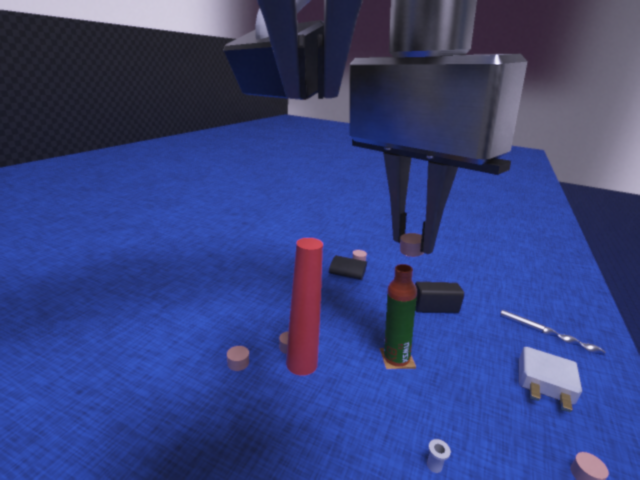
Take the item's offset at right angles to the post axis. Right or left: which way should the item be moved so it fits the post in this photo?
left

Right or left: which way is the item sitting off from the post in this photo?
right

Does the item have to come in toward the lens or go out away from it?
out

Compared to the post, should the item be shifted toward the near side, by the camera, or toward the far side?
Toward the far side, 4.7 mm.
